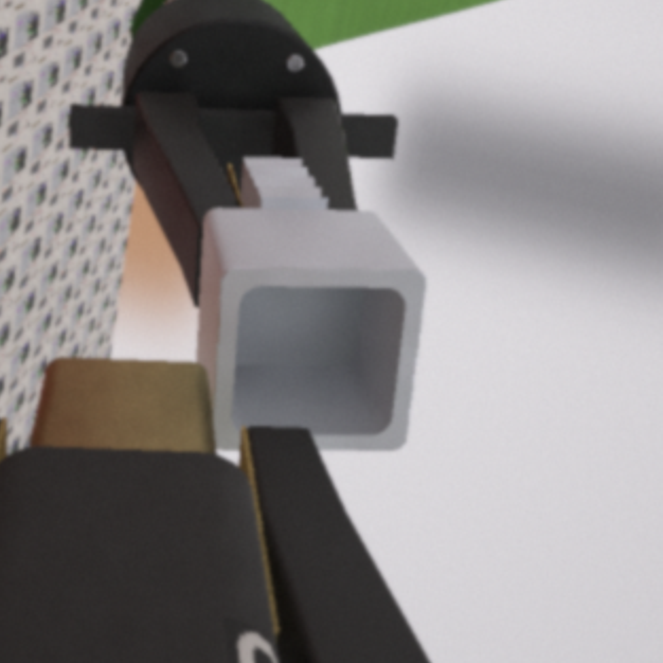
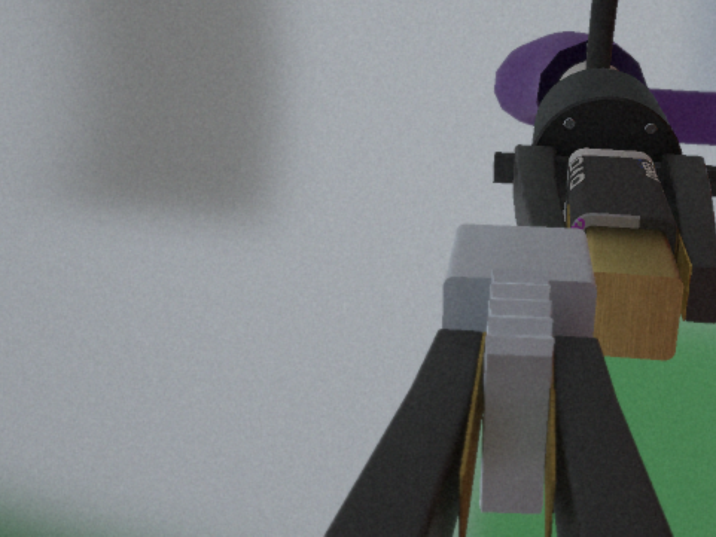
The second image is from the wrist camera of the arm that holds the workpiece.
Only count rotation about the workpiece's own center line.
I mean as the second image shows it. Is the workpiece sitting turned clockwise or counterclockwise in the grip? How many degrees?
0 degrees
